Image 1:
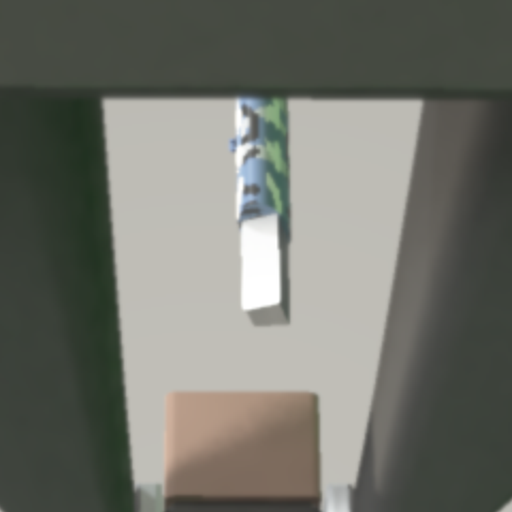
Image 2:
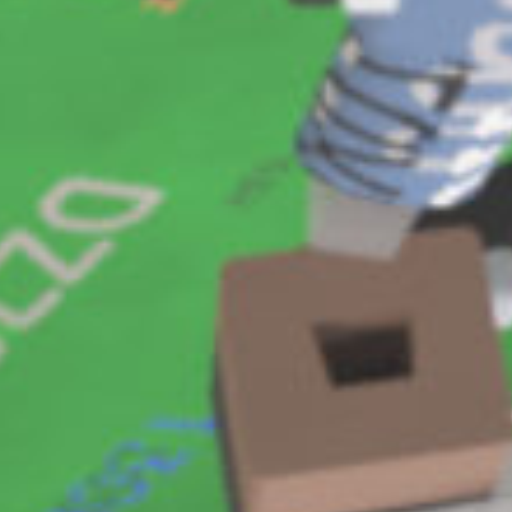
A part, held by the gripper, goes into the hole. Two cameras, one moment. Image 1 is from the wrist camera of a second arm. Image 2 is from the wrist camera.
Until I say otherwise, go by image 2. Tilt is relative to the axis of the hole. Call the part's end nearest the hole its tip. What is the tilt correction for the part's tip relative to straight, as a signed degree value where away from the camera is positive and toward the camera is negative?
+2°
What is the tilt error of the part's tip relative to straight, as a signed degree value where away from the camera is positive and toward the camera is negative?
-2°
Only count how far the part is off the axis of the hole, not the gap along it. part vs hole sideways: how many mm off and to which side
2.2 mm, left
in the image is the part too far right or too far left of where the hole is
too far left
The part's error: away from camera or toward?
Away from the camera.
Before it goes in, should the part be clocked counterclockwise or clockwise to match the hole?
counterclockwise
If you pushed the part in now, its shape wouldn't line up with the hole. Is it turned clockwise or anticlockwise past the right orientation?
It's turned clockwise past it.
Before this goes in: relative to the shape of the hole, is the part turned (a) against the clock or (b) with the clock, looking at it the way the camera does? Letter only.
b
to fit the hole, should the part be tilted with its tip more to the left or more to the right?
right
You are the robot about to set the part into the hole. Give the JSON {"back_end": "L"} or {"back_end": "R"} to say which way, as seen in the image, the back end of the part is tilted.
{"back_end": "R"}
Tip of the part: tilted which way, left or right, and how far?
8° to the left
